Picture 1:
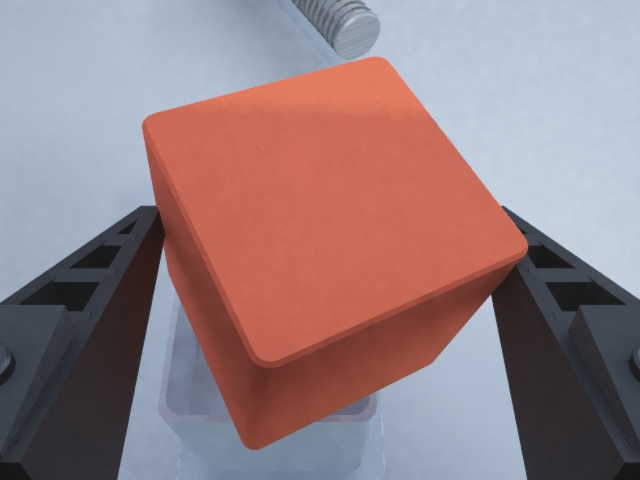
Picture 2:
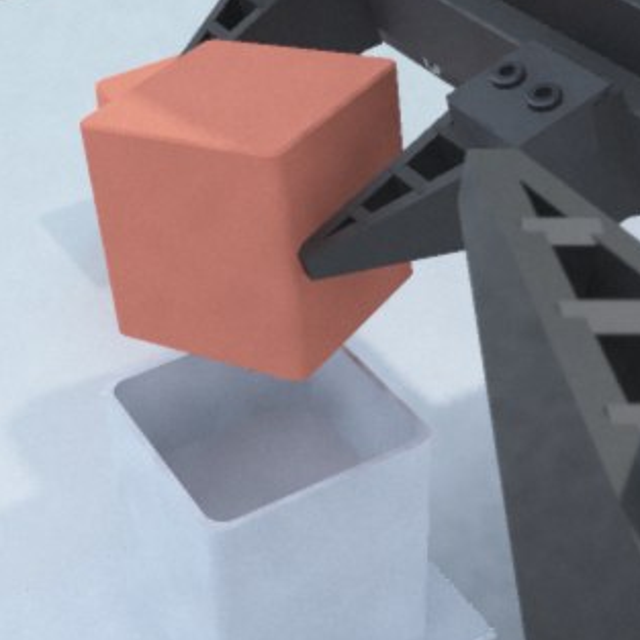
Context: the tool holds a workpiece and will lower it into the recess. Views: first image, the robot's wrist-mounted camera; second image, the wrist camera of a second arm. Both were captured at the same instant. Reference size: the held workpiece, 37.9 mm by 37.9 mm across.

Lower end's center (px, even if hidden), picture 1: (300, 312)
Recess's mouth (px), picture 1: (271, 319)
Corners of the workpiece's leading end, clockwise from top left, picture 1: (168, 266), (339, 205), (435, 359), (249, 451)
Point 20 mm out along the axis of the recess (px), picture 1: (263, 274)
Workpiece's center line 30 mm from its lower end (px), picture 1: (323, 222)
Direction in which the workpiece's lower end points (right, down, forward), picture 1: [-0.14, 0.52, 0.84]
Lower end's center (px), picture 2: (267, 303)
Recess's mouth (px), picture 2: (261, 409)
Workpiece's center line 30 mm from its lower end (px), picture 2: (245, 145)
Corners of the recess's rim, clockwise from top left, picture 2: (106, 386), (300, 309), (427, 434), (214, 528)
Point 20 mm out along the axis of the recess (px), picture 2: (255, 319)
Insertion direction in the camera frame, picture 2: [0.09, 0.82, 0.57]
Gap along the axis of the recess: 16.4 mm
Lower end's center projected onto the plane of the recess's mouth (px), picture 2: (271, 375)
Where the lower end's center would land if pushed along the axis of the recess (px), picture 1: (302, 345)

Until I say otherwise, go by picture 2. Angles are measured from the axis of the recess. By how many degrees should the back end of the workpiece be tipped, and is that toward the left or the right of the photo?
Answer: 4°, toward the right.

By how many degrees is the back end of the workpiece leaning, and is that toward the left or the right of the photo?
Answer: 4°, toward the left.

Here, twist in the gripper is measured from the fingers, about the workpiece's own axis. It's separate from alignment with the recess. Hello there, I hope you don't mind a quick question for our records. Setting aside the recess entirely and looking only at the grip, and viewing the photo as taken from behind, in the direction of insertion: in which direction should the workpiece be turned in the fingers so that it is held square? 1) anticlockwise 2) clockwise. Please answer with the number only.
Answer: 2

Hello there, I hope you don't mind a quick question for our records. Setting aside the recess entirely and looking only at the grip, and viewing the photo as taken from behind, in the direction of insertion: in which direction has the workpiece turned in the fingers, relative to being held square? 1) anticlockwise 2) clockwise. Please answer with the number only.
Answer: 1

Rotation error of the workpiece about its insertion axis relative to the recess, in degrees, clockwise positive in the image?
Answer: -28

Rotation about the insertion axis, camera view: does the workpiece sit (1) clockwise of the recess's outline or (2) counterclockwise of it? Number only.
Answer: 2

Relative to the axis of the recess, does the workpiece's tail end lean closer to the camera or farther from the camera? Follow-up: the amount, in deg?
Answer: Farther, 7 deg

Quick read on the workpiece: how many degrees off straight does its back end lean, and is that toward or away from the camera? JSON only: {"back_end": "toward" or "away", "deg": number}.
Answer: {"back_end": "away", "deg": 7}

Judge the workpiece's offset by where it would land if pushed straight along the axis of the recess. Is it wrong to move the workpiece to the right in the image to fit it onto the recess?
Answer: Yes

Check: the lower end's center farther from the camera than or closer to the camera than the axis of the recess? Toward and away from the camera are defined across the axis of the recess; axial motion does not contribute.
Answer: Farther

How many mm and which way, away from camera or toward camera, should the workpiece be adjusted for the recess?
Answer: 8.7 mm toward the camera.

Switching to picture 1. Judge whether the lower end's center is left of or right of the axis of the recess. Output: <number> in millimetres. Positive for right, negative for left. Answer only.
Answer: 5.8

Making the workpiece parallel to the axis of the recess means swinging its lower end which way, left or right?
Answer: Right

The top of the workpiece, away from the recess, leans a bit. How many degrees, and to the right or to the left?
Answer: 8° to the right
